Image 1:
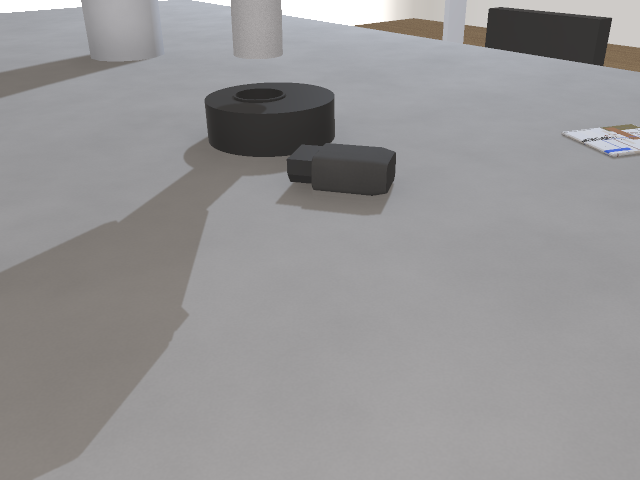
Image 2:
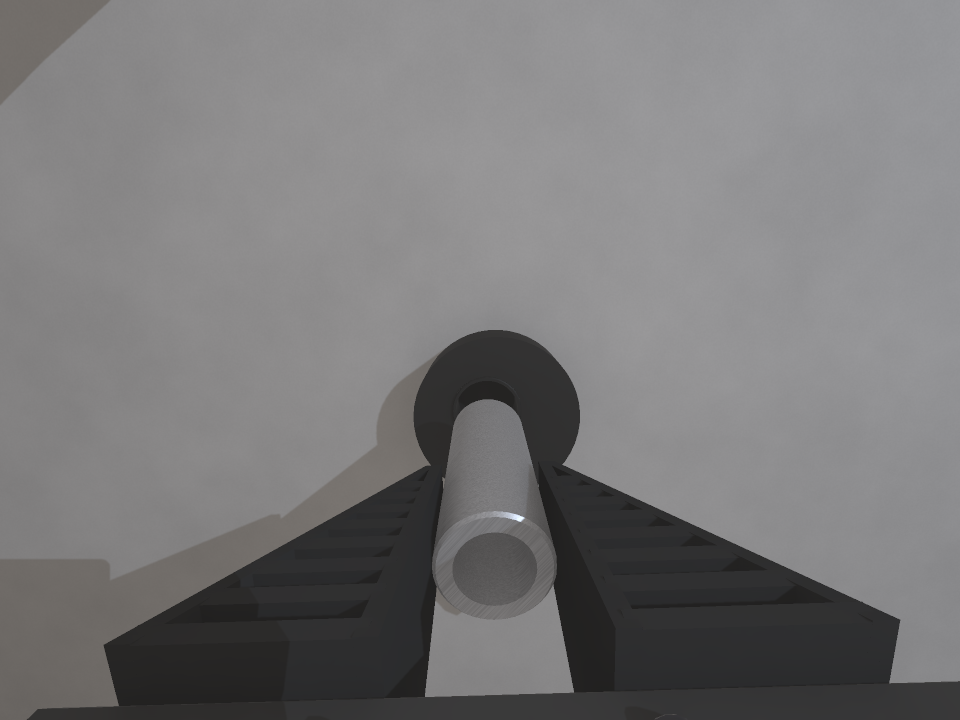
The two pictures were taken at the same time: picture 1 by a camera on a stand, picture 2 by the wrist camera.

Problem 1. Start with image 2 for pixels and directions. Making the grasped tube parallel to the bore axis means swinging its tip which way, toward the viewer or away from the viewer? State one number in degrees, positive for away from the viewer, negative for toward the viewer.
1
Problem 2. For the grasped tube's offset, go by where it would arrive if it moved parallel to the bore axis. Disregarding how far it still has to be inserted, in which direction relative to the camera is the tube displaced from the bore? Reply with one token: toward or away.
away
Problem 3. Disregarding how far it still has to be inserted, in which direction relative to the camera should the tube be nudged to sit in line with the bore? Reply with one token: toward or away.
toward
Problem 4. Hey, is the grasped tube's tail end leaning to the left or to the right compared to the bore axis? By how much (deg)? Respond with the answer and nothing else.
0 deg
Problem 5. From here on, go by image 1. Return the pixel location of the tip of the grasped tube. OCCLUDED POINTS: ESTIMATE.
(258, 54)
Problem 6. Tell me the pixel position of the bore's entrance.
(259, 93)
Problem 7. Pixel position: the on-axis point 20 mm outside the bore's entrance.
(257, 56)
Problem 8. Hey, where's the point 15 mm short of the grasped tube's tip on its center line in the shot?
(257, 24)
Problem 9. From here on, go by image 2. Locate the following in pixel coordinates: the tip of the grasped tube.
(487, 432)
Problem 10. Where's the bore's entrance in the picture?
(486, 411)
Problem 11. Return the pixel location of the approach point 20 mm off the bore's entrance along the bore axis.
(487, 428)
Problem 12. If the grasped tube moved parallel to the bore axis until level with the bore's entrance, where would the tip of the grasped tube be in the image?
(487, 413)
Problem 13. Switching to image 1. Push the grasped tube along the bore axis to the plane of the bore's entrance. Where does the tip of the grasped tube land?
(260, 94)
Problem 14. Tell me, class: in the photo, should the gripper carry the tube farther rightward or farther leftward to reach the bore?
It should carry it farther leftward.
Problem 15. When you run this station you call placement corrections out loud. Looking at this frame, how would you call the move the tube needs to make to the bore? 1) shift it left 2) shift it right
1
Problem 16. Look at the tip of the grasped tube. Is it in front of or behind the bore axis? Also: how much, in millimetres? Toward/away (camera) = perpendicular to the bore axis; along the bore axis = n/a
1.0 mm in front
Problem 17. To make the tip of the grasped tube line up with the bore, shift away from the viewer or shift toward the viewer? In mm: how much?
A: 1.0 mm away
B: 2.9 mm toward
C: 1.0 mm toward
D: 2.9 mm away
A
